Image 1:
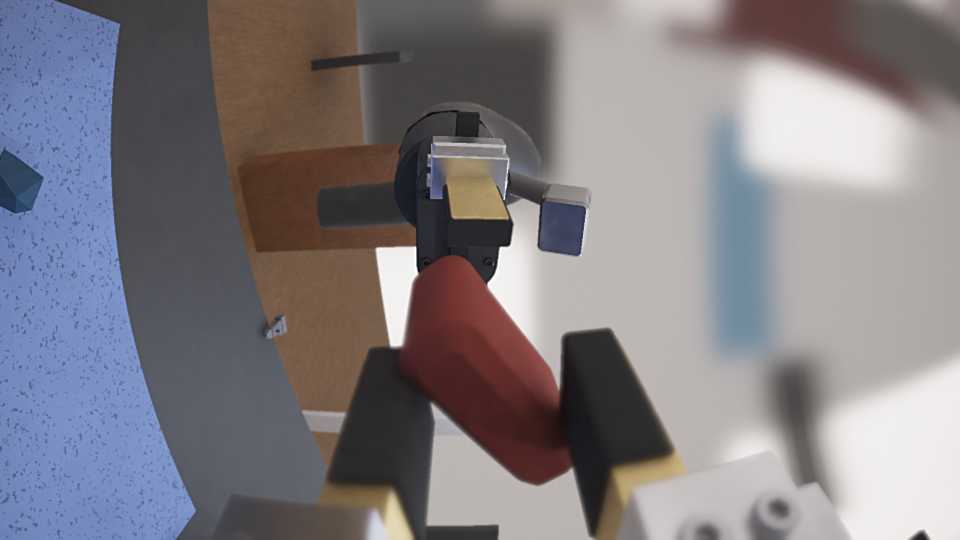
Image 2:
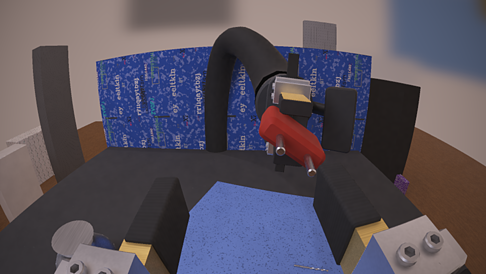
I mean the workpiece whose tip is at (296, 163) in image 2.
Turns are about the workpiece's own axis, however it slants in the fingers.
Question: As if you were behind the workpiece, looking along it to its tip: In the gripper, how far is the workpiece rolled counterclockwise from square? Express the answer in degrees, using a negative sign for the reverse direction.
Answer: +30

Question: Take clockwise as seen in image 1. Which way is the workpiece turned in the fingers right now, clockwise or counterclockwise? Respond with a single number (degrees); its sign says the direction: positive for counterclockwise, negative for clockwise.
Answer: +30

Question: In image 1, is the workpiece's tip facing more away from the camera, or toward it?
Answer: Away

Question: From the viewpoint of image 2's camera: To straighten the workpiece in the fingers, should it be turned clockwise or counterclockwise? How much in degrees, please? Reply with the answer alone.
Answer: 30° counterclockwise
